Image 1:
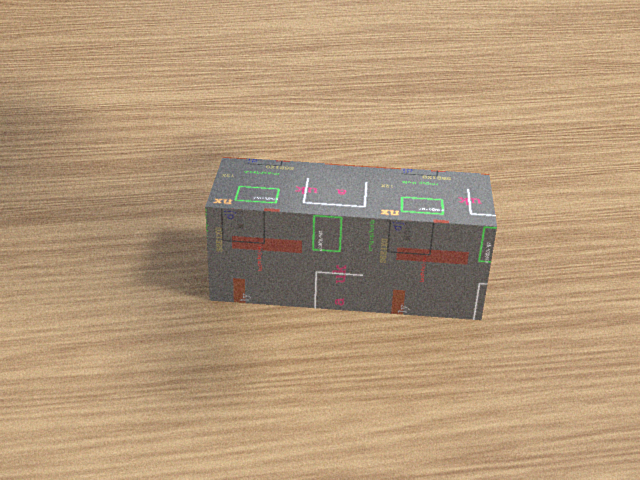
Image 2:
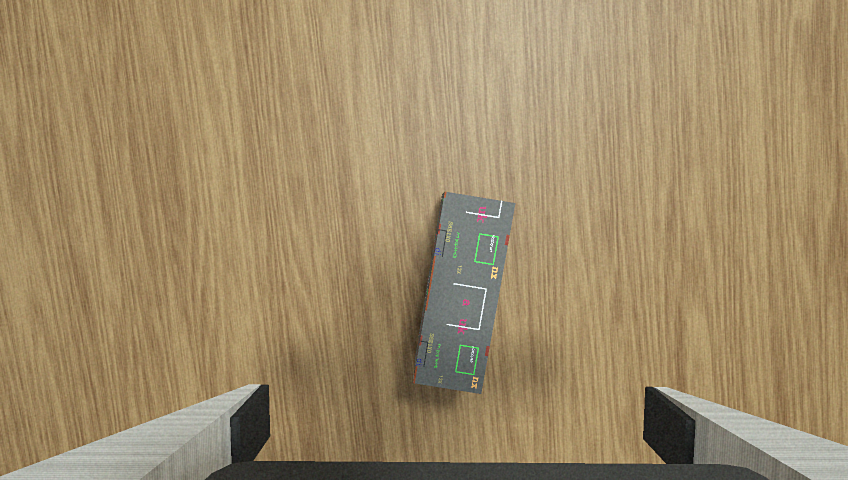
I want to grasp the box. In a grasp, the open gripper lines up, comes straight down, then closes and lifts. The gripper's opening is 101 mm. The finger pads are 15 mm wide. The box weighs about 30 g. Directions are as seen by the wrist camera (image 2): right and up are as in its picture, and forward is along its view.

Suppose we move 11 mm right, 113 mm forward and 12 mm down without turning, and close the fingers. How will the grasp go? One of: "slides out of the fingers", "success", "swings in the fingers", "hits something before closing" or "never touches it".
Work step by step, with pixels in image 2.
Open fingertips: (367, 348) and (554, 349)
Their height above the table: 15 mm
Way in: clear.
The fingers overlap it by 24 mm from their tips.
Width at the pads: 34 mm
Once gripped, the pads press on it about 5° from head-on.
Weight: about 30 g
Center of mass: (460, 287), 35 mm horizontally from the middle of where it's gripped
The pads can hold that.
Answer: success
